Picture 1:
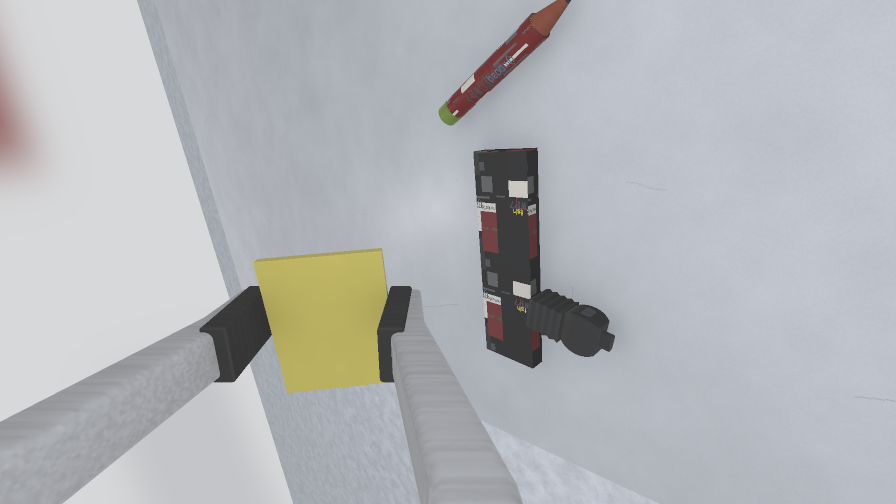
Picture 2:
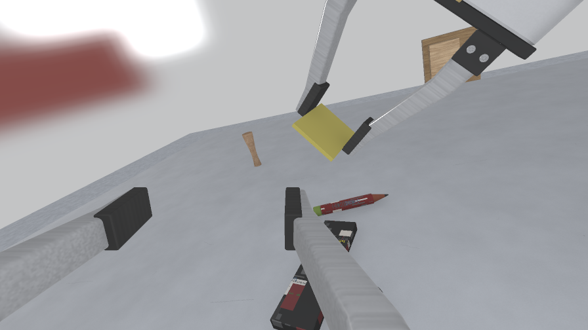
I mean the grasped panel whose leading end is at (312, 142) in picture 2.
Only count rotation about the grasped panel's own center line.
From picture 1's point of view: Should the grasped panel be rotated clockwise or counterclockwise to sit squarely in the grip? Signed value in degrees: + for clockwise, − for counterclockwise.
4

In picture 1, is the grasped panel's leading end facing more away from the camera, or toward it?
Away

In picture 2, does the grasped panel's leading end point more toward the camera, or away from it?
Toward
